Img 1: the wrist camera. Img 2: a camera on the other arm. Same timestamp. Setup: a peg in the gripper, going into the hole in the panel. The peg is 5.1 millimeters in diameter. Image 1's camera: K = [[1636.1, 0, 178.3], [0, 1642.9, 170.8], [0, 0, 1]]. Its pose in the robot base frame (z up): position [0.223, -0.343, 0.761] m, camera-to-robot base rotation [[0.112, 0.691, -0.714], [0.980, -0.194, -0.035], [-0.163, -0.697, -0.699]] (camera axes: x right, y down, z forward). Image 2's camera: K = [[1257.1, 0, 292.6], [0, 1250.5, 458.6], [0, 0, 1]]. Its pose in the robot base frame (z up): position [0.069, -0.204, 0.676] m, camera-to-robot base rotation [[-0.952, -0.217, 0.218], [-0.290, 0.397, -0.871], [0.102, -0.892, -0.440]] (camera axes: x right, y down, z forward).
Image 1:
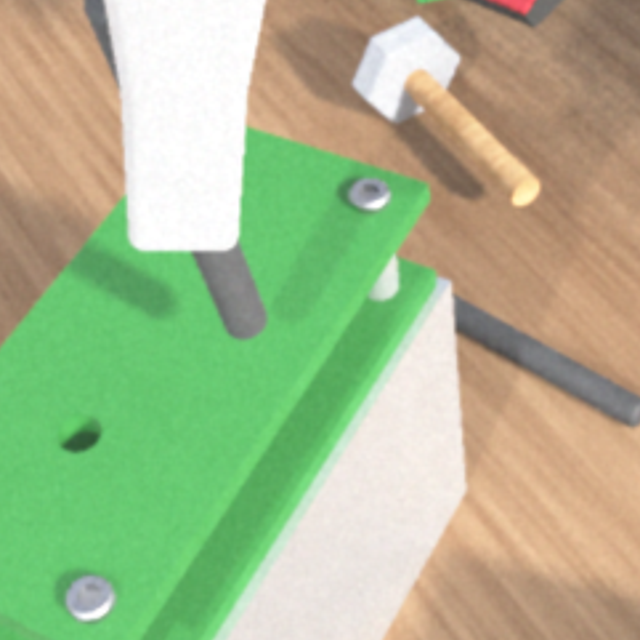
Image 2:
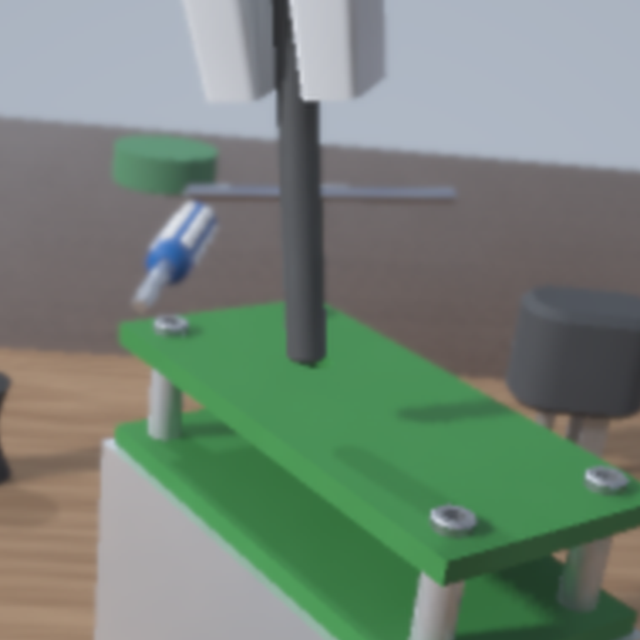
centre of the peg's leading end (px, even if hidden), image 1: x=246, y=322
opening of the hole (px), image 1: x=79, y=433
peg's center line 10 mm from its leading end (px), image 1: x=228, y=278
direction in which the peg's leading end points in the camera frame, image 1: [0.23, 0.55, 0.81]
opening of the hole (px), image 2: x=314, y=361
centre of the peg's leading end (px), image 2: x=307, y=360
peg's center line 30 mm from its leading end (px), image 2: x=298, y=110
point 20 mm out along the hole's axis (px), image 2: x=330, y=225
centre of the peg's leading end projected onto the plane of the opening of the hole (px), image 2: x=299, y=423
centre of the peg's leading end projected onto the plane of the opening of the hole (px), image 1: x=256, y=369

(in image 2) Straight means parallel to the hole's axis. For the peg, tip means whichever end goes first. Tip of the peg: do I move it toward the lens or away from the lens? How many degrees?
Away from the lens, 8°

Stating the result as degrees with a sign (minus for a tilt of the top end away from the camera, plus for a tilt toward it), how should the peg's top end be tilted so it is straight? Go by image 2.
+8°

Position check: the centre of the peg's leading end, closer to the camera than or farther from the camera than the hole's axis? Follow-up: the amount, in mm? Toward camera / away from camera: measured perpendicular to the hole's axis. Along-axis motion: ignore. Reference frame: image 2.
closer, 21.8 mm

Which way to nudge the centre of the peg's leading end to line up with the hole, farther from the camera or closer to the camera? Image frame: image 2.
farther

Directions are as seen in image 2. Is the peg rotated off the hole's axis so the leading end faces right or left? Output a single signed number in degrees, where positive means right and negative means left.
8

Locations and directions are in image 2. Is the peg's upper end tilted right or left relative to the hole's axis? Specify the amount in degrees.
left, 8 deg
